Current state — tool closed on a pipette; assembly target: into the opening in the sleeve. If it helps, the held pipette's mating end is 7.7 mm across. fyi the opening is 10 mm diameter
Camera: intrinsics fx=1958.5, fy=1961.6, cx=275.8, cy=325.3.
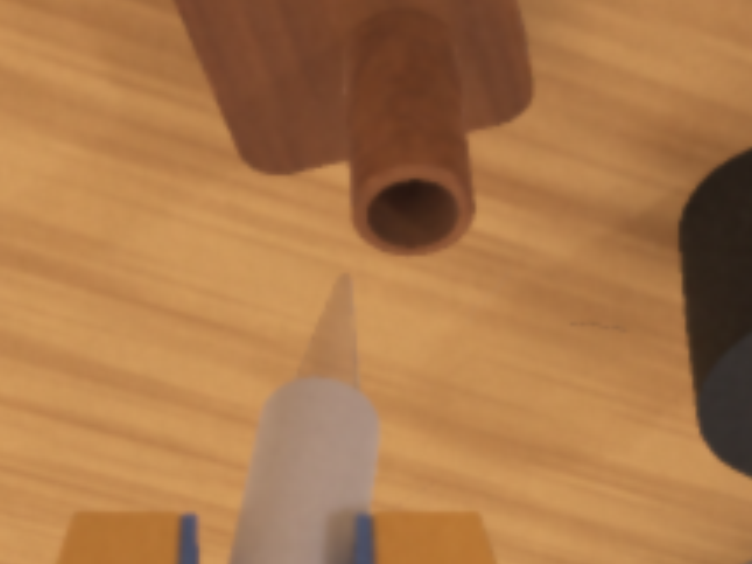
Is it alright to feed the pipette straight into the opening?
No. Tilt the pipette's back end 6 degrees right and 12 degrees away from the camera, pivoting on its tip. Shift the pipette 8 mm right and 4 mm away from the camera. Then guide it straight in.
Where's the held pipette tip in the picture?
[344, 279]
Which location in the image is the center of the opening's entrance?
[413, 214]
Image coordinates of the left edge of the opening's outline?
[366, 217]
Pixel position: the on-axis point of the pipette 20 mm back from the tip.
[325, 395]
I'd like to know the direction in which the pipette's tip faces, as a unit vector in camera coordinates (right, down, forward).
[0.12, -0.56, 0.82]
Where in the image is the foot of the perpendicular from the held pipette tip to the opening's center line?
[419, 299]
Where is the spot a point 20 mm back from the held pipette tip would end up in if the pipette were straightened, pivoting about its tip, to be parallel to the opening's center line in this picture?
[350, 428]
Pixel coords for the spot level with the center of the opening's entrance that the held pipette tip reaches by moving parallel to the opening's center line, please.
[341, 193]
